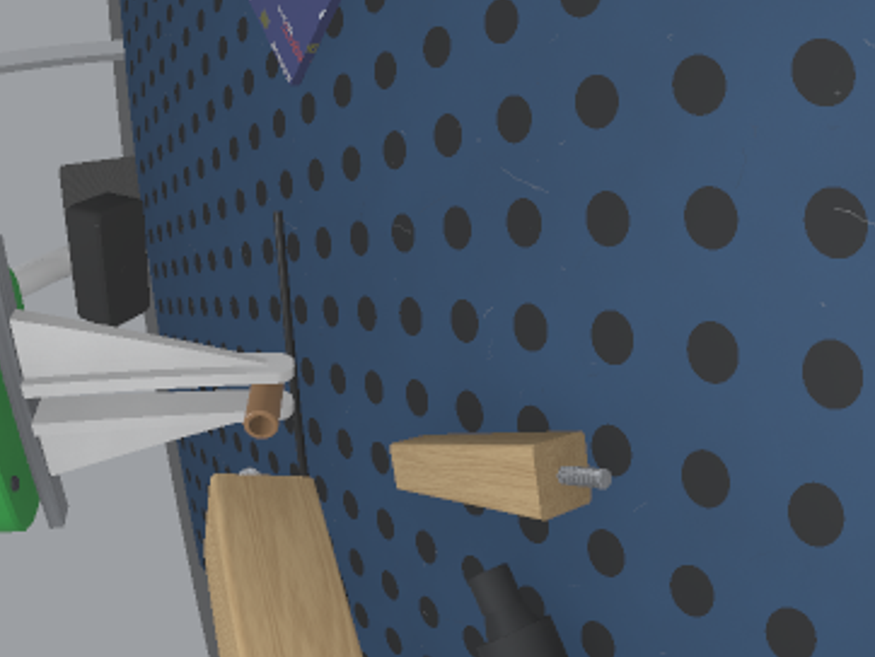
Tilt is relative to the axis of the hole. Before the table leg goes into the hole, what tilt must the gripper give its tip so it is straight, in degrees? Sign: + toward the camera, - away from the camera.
+10°

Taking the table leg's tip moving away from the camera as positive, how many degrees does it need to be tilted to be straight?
-10°

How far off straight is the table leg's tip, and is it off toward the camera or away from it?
10°, away from the camera

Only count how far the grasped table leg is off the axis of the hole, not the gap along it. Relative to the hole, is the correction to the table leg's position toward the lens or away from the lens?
Away from the lens

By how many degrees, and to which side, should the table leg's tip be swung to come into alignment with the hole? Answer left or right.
11 degrees, right

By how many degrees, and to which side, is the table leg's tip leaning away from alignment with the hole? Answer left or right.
11 degrees, left
